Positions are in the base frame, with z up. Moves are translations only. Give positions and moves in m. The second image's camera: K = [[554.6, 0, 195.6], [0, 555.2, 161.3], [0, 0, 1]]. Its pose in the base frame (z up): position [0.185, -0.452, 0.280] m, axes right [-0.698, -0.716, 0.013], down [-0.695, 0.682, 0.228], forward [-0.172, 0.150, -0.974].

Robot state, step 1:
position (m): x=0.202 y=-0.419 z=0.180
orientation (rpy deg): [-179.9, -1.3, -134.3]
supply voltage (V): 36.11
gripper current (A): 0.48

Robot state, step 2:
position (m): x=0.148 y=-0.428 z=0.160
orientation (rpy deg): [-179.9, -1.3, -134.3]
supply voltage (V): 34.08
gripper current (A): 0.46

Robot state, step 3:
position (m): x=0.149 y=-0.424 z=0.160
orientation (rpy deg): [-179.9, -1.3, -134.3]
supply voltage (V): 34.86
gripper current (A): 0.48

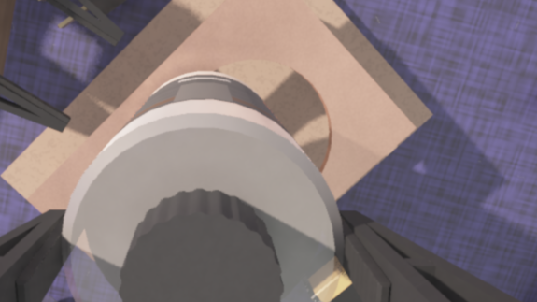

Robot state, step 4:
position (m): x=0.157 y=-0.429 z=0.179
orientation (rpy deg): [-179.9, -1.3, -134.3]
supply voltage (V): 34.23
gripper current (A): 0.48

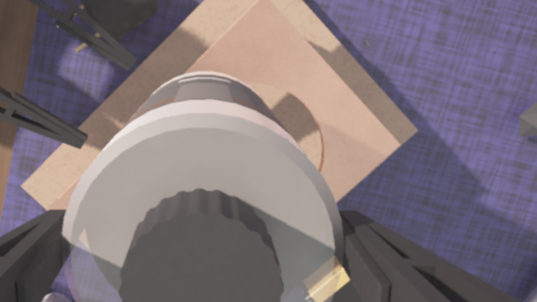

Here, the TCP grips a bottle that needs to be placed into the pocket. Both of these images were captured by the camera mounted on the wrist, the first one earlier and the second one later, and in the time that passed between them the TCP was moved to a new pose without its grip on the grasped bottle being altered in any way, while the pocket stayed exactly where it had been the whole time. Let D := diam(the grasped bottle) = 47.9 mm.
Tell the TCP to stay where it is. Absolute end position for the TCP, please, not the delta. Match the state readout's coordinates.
x=0.157 y=-0.429 z=0.179
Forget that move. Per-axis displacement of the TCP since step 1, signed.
x=-0.045 y=-0.010 z=-0.001
